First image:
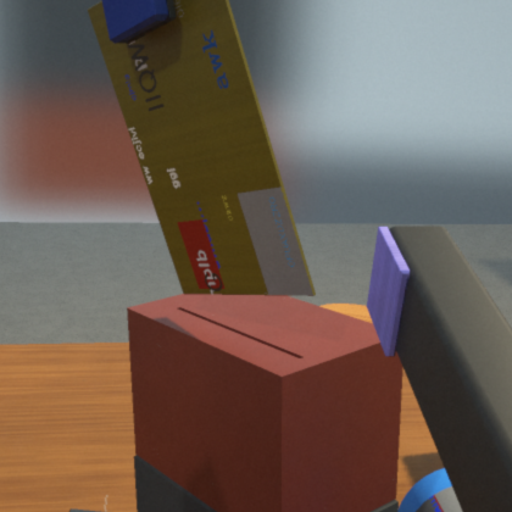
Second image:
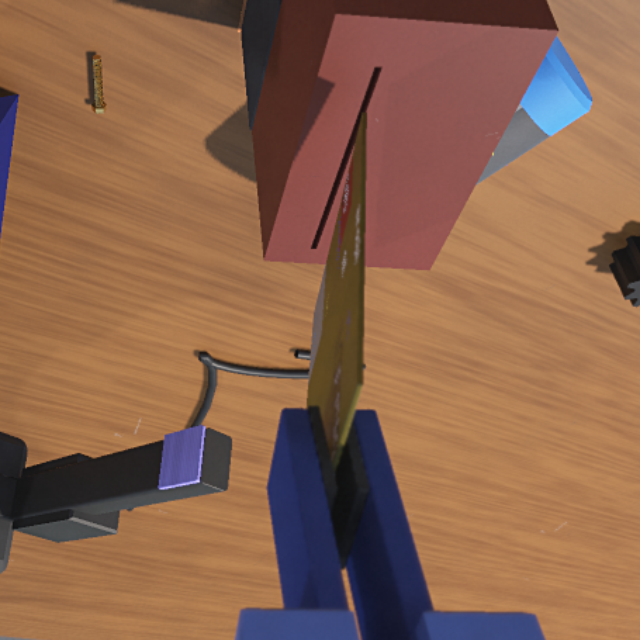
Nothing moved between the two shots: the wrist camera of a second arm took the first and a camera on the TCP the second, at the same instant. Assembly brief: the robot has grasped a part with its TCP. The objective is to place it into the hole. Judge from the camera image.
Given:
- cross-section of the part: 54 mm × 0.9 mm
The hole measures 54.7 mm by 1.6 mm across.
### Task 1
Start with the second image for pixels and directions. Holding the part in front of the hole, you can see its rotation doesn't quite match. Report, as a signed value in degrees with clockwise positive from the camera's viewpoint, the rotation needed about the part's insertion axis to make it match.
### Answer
+3 degrees
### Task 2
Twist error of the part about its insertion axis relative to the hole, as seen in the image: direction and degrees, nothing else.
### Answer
counterclockwise 3°
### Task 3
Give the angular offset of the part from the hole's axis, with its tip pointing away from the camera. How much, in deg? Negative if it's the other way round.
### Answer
15
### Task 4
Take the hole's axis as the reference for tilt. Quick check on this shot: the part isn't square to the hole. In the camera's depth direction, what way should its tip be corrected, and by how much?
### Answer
Toward the camera, 15°
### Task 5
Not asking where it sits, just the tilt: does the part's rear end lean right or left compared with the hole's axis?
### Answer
left
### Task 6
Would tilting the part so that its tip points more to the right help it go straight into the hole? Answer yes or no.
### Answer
no
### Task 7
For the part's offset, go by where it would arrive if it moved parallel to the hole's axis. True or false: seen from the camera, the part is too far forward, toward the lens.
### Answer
False
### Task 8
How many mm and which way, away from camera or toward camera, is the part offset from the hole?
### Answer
4.6 mm away from the camera.
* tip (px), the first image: [243, 294]
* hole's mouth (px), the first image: [234, 330]
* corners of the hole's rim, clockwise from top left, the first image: [177, 308], [181, 307], [302, 356], [297, 357]
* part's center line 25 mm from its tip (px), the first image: [215, 208]
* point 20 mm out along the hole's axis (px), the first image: [233, 262]
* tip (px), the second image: [337, 222]
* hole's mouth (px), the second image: [342, 168]
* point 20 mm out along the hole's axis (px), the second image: [352, 230]
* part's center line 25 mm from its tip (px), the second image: [334, 285]
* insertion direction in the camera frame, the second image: [0.01, -0.85, 0.52]
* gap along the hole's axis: 1.22 cm
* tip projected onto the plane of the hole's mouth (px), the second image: [332, 185]
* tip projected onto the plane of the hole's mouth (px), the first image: [243, 336]
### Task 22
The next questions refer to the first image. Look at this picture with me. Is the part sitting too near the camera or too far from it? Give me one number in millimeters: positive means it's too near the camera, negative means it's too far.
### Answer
+4.8 mm
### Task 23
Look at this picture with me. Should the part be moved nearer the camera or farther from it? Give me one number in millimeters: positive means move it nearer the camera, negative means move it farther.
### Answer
-4.8 mm
